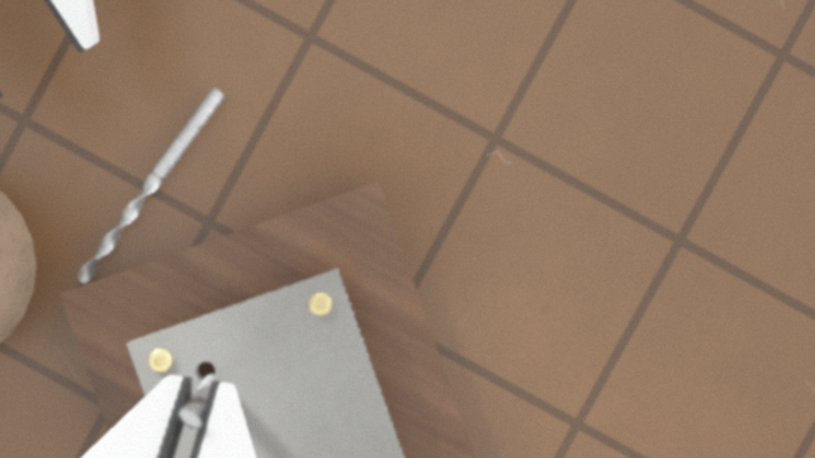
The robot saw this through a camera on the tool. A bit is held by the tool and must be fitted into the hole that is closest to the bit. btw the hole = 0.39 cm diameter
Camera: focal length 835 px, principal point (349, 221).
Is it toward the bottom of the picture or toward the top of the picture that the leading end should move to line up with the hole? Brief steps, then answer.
Leading end at (212, 383), hole at (205, 371)
Gap along the axis ≈ 3.3 mm
Pushed straight in, it lands at (214, 379)
Its miss has a component of 8.2 px toward the bottom of the picture
Scale that way ≈ 4.93 px/mm
Offset = 8.2 / 4.93 = 1.7 mm
Answer: Up

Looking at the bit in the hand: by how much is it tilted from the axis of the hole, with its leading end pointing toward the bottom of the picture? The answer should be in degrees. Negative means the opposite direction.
+7

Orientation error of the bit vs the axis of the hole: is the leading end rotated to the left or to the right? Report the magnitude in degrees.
6 deg left
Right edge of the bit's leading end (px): (221, 383)
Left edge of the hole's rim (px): (195, 371)
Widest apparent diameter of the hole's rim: 19 px
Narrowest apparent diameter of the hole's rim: 19 px
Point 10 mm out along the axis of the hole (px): (196, 382)
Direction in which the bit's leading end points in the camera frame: [-0.11, 0.10, 0.99]
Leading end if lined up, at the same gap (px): (202, 374)
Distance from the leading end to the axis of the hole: 2.5 mm
